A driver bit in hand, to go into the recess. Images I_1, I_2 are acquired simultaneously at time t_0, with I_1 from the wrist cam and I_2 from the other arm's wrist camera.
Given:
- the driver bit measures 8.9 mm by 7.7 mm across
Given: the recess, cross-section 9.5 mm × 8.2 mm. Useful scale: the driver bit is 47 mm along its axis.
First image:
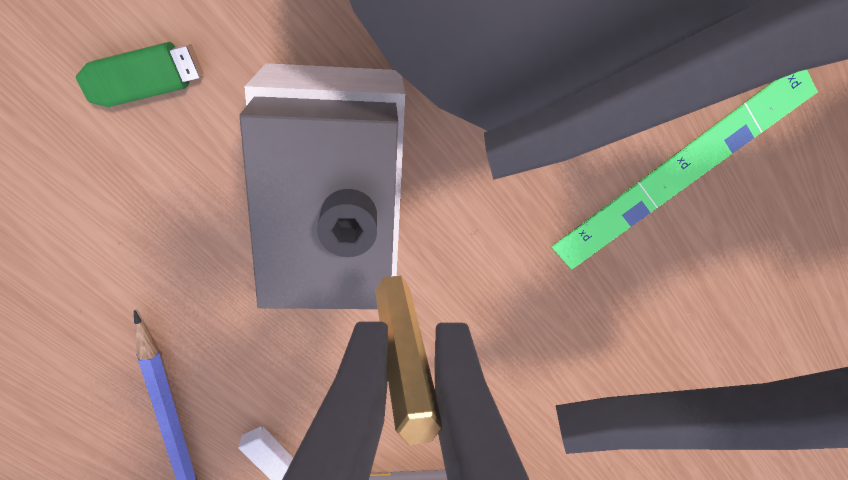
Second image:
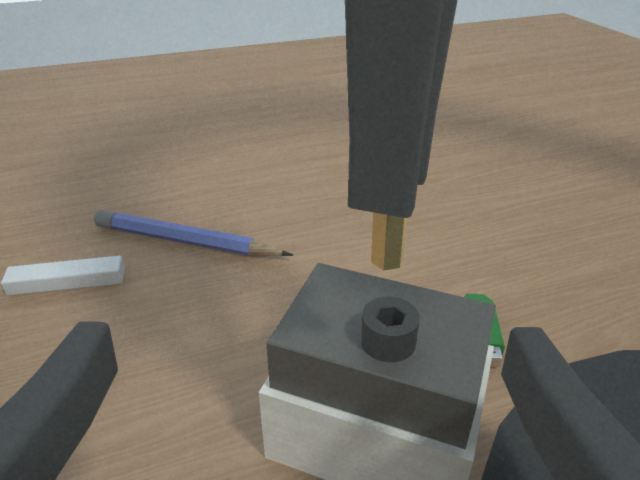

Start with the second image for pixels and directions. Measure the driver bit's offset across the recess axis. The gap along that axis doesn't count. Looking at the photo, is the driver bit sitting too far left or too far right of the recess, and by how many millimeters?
Too far left, 2.6 mm
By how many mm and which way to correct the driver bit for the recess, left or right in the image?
2.6 mm right
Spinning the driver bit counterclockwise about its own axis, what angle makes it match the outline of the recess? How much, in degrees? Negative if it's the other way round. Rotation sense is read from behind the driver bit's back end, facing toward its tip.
-2.9
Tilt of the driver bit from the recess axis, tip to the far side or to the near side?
far side
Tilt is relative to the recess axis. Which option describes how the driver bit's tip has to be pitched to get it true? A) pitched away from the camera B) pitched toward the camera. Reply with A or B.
B
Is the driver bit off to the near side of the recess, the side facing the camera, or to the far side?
near
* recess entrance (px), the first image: (347, 231)
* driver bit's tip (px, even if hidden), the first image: (392, 287)
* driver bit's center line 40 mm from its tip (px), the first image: (414, 401)
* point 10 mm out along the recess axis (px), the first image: (345, 247)
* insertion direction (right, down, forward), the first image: [-0.07, -0.47, 0.88]
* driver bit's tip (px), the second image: (387, 261)
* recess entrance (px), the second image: (390, 315)
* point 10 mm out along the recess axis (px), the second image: (393, 291)
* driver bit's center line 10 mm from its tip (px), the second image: (389, 231)
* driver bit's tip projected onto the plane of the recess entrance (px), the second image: (379, 343)
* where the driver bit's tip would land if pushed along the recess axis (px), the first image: (389, 232)
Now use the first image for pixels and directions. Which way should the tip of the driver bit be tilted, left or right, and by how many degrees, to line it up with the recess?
Right, 4.8 degrees
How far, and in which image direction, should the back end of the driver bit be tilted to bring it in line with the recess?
4.8° to the left
